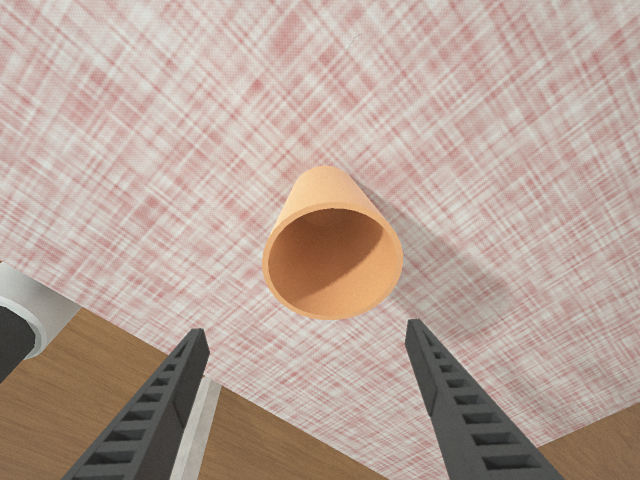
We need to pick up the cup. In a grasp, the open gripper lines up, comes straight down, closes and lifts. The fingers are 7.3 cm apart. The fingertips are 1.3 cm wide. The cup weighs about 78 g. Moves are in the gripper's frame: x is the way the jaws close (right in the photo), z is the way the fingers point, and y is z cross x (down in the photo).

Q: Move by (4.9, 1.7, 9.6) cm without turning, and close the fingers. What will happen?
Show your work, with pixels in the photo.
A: Open fingertips: (327, 243) and (439, 239)
Their height above the table: 7.9 cm
Way in: clear.
The fingers overlap it by 2.7 cm from their tips.
Width at the pads: 0.5 cm
Once gripped, the pads press on it head-on.
Weight: about 78 g
Center of mass: (327, 224), 3.7 cm horizontally from the middle of where it's gripped
The pads can hold that.
Answer: It's held firmly, and lifts cleanly.

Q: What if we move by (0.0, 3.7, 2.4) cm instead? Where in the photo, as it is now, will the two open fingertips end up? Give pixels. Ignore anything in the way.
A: (235, 358) and (385, 351)

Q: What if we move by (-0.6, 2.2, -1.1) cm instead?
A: (194, 407) and (391, 397)

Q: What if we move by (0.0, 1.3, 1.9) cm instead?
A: (225, 328) and (392, 321)

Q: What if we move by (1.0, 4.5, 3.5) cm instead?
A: (260, 350) and (398, 344)

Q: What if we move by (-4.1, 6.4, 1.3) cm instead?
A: (155, 416) and (303, 409)

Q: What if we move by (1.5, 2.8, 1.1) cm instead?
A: (260, 365) and (425, 357)
